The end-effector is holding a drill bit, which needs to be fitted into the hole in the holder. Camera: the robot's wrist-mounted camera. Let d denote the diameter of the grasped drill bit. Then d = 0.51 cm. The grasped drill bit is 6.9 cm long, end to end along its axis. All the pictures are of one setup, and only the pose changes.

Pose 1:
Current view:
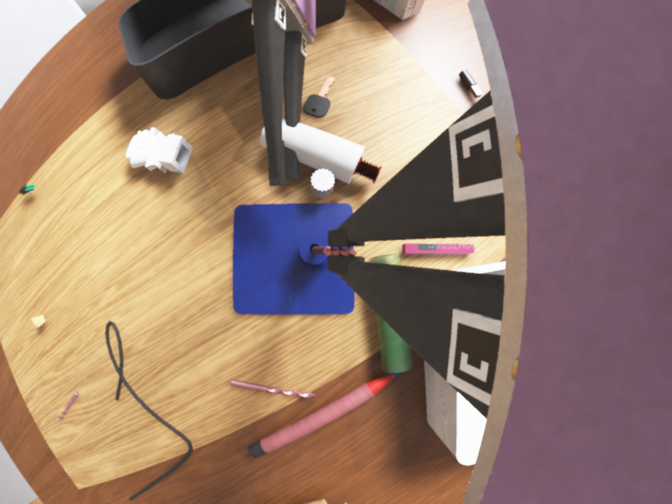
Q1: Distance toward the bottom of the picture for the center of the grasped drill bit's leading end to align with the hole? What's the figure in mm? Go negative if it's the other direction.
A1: -1
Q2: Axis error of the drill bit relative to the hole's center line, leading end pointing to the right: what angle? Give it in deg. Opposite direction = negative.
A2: -15

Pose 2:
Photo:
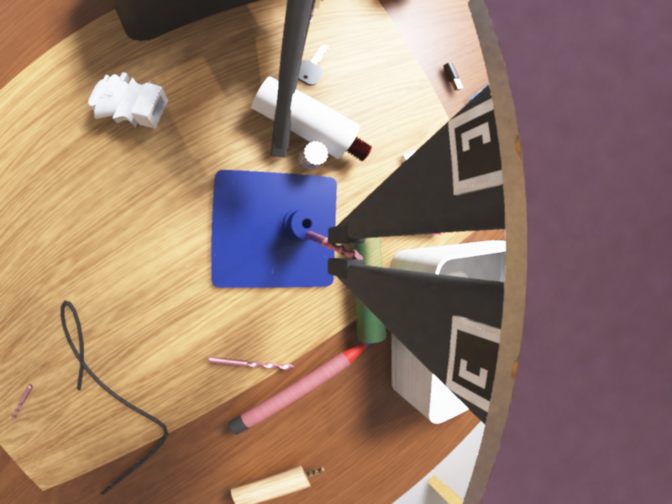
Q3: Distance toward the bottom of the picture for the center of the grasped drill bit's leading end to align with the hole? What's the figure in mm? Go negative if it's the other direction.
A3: -7
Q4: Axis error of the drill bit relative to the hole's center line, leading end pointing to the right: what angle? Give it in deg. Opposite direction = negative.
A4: -5

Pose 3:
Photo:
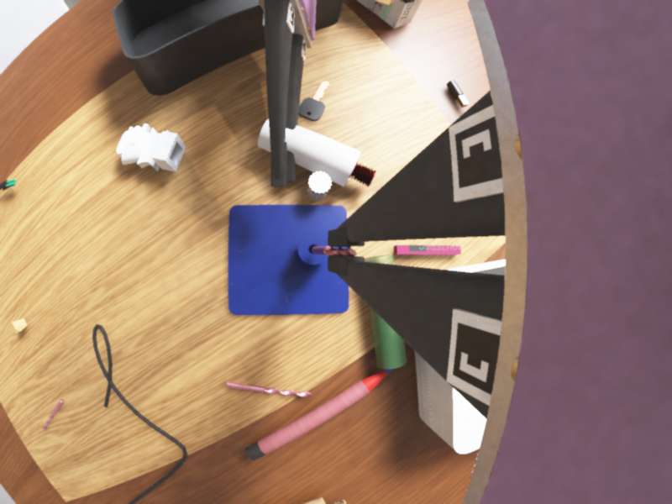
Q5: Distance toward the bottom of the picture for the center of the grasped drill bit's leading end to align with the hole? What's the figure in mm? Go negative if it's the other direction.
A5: -1
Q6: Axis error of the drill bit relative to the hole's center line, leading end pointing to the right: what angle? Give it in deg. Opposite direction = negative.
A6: -9

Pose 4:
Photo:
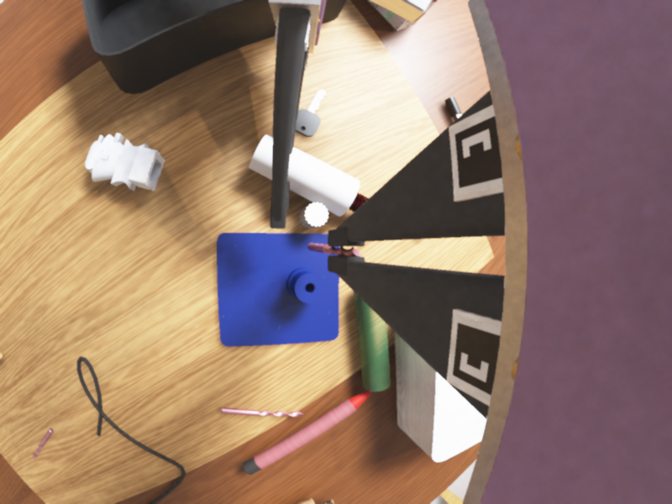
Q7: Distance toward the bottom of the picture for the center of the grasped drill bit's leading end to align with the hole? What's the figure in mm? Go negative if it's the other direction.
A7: +28
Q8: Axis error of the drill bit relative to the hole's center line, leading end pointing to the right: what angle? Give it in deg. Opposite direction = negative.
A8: -4
